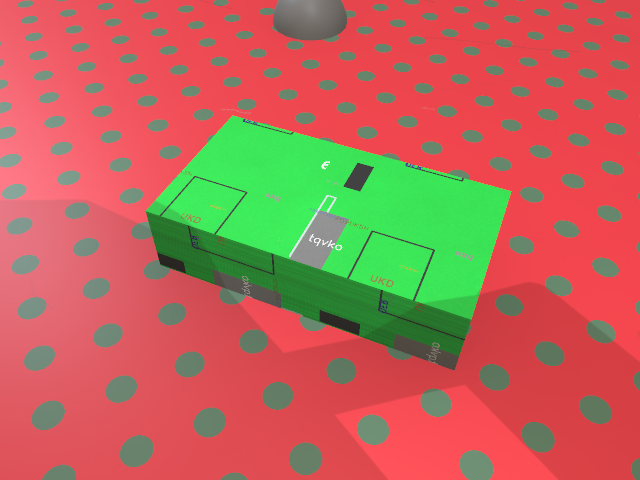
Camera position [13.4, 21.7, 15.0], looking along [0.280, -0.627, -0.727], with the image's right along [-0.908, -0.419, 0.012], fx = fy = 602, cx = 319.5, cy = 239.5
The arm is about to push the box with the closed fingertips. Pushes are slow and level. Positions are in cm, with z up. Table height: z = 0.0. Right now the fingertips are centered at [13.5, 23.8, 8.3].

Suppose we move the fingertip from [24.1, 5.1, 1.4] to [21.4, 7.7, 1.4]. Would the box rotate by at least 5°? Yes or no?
Yes
